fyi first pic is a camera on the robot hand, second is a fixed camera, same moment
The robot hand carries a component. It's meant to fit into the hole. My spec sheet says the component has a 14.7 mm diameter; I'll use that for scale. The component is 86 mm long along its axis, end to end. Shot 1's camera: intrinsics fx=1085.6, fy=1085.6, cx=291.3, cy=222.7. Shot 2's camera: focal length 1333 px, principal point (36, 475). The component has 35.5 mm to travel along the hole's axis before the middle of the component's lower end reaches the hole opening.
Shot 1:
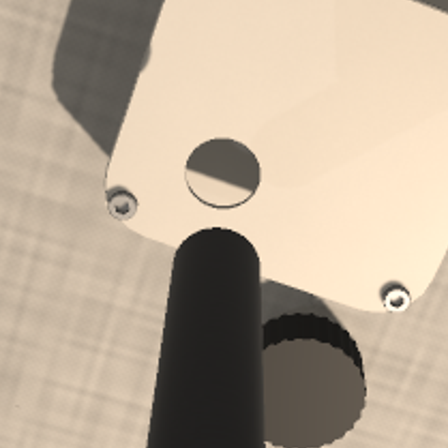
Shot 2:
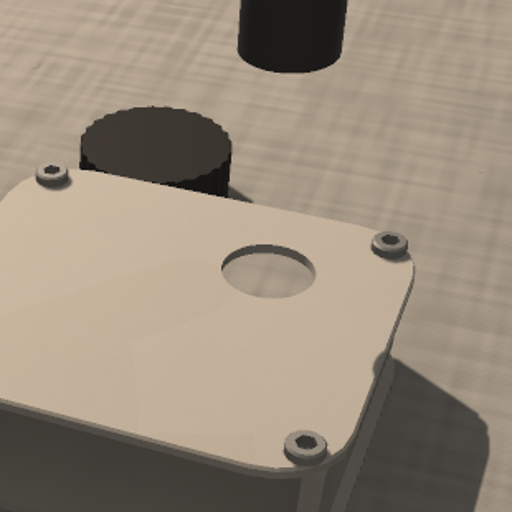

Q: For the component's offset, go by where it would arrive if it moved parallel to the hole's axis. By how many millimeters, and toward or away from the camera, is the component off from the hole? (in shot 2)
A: 3.2 mm away from the camera.
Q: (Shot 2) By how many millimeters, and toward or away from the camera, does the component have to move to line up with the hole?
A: 3.2 mm toward the camera.
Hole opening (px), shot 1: (222, 174)
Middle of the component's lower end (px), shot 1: (216, 267)
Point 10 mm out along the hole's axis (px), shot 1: (220, 192)
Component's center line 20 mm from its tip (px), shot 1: (213, 325)
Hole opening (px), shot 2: (268, 270)
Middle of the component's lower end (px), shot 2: (289, 49)
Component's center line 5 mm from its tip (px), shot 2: (292, 15)
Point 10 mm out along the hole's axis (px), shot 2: (275, 216)
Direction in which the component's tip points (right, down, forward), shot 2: [0.04, 0.73, 0.69]
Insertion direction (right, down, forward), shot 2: [0.02, 0.73, 0.69]
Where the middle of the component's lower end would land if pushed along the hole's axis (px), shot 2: (264, 258)
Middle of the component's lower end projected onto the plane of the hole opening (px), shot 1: (225, 189)
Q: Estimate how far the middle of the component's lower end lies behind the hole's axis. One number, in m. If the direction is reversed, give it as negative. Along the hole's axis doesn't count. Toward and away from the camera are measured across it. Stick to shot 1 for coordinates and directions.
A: 0.0032
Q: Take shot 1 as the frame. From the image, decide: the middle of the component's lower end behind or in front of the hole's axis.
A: Behind
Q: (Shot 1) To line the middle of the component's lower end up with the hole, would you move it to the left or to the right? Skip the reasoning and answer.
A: Left
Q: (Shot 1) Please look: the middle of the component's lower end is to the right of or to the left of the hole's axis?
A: Right
